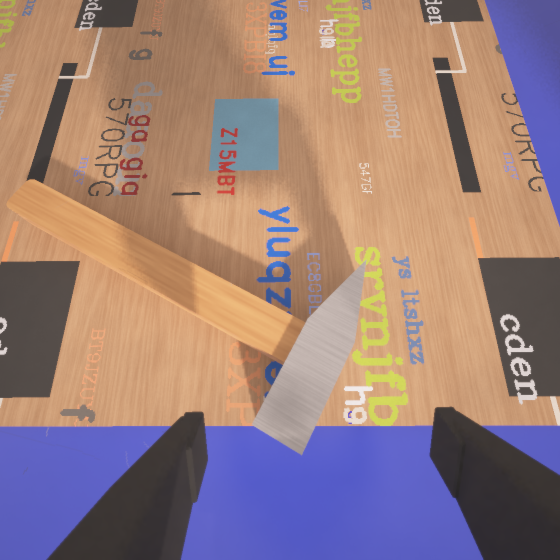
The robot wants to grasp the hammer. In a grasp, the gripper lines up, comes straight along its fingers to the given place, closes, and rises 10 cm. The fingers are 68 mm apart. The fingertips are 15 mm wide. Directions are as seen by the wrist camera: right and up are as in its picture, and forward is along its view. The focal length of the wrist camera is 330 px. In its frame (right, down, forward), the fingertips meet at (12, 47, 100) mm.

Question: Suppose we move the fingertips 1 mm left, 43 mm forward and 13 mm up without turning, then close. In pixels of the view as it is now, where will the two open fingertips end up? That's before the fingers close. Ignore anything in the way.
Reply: (227, 358) and (384, 354)

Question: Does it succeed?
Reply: No.

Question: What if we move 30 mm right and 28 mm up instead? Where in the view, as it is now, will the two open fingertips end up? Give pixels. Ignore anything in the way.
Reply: (305, 342) and (530, 337)

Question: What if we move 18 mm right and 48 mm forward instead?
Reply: (270, 385) and (422, 382)

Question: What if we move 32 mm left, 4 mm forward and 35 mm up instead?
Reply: (109, 319) and (324, 314)

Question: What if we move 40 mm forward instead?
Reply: (227, 391) and (388, 388)
